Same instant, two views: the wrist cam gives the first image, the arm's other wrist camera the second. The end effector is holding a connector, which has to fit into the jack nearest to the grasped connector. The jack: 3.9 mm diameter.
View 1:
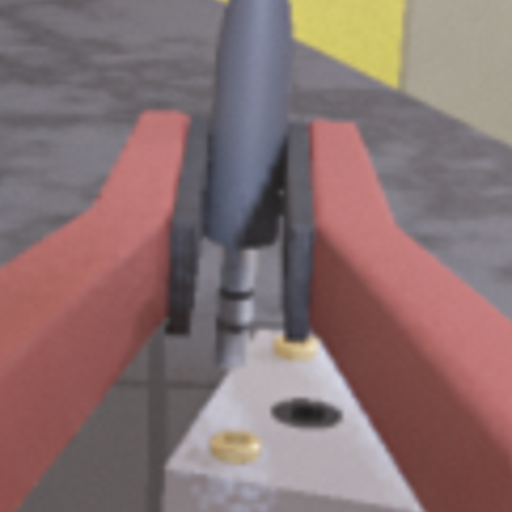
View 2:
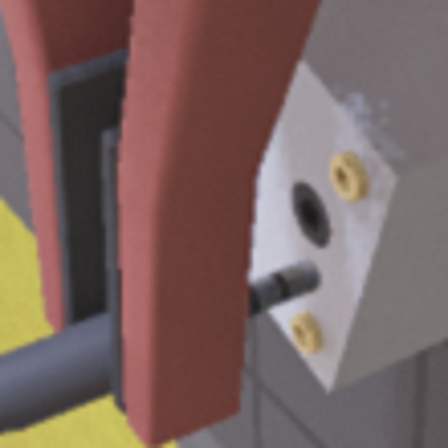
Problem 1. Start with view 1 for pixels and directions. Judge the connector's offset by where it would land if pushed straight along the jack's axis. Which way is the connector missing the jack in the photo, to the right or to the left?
It's missing it to the left.
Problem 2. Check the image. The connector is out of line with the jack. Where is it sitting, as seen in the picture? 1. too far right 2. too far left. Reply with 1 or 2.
2
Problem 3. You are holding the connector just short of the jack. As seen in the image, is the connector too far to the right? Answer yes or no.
No
